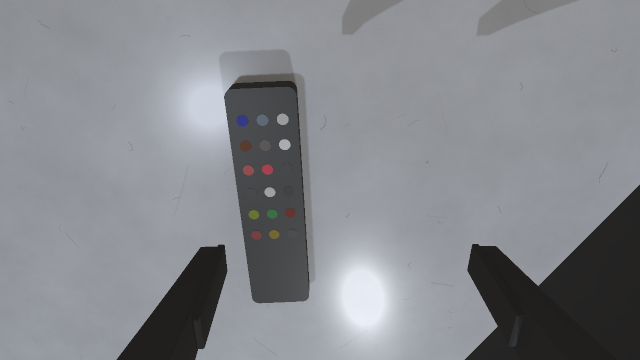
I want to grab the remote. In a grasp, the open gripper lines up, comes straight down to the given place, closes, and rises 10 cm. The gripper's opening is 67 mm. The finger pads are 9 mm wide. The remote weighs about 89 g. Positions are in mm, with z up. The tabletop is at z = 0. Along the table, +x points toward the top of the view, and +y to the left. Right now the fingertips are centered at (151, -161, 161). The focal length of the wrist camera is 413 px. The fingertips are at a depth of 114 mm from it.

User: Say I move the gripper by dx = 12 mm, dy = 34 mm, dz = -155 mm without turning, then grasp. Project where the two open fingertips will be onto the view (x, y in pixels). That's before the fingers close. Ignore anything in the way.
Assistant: (215, 88) and (327, 88)

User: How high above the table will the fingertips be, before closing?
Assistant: 6 mm

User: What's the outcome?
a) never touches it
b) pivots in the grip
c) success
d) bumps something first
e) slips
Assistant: c

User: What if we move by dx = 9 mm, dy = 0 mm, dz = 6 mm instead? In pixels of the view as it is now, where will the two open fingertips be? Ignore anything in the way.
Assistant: (217, 242) and (480, 242)

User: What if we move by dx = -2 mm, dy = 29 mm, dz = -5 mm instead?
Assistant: (127, 254) and (361, 253)

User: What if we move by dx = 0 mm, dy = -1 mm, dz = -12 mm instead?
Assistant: (237, 234) and (459, 233)
